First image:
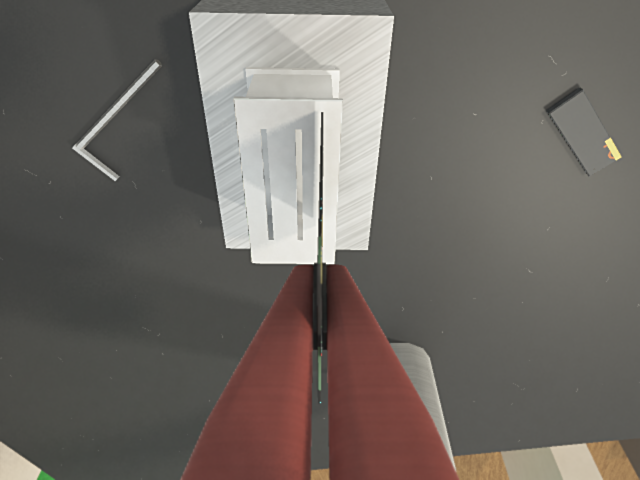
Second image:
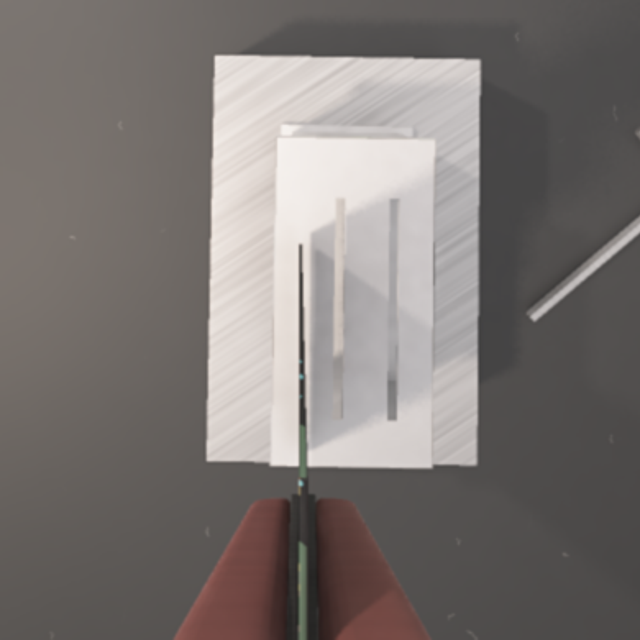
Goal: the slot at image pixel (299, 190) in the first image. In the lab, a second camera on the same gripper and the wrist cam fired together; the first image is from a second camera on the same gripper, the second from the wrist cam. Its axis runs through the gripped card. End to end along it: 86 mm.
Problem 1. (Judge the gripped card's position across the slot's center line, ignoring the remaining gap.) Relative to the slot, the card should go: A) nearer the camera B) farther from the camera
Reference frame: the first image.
B
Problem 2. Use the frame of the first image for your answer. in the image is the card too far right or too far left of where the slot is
too far right
